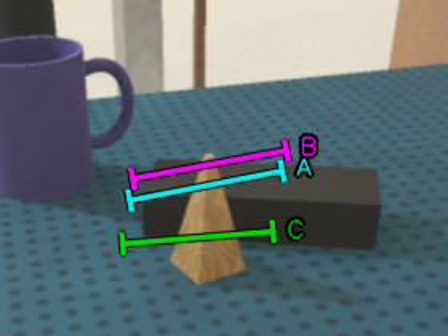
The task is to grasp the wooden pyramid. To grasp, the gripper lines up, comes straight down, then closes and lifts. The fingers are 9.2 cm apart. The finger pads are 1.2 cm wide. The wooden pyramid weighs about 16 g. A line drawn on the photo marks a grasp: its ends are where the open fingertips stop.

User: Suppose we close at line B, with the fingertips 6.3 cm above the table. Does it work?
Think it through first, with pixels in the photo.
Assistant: Open fingertips: (132, 178) and (286, 150)
Way in: clear.
The fingers overlap it by 0.5 cm from their tips.
Width at the pads: 0.5 cm
Once gripped, the pads press on it about 10° from head-on.
Weight: about 16 g
Center of mass: (207, 236), 0.0 cm horizontally from the middle of where it's gripped
The pads can hold that.
Answer: Yes
